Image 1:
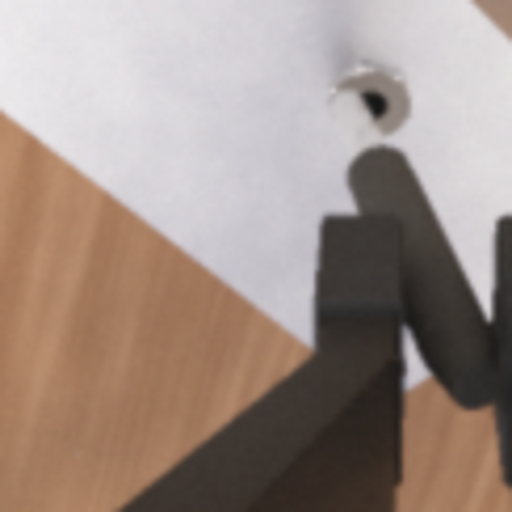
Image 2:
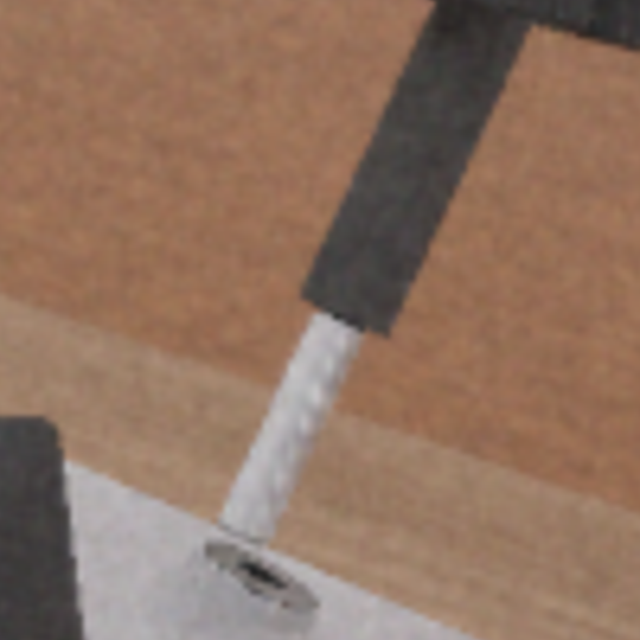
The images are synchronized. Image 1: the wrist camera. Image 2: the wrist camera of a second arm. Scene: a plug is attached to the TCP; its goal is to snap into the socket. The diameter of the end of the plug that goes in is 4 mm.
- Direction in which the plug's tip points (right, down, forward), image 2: [-0.41, 0.91, -0.05]
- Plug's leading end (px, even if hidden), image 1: x=346, y=103
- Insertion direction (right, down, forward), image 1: [-0.06, -0.67, 0.74]
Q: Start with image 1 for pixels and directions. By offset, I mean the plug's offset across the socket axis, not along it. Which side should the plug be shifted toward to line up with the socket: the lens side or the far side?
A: the far side
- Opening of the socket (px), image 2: x=261, y=574
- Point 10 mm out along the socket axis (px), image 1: x=373, y=156
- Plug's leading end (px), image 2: x=240, y=539
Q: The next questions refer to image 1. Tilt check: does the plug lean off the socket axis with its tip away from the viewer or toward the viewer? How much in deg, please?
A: Away, 9 degrees
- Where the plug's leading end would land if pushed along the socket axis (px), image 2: x=226, y=563
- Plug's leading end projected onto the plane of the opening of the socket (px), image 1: x=345, y=93
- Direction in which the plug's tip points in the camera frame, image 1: [-0.23, -0.53, 0.81]
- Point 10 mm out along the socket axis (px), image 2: x=328, y=460
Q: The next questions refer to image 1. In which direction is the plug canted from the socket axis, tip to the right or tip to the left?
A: Left
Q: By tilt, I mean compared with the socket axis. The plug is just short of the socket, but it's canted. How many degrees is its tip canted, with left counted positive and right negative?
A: +10°
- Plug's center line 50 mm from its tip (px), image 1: x=453, y=337
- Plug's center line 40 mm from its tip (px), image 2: x=468, y=47
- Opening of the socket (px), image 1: x=370, y=106
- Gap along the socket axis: 2.0 mm
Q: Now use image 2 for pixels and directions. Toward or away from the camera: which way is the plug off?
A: Toward the camera
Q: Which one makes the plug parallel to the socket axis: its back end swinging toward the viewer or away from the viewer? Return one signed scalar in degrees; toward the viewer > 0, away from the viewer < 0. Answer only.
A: 12
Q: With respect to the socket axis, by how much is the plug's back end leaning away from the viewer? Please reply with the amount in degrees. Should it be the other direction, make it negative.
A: 12
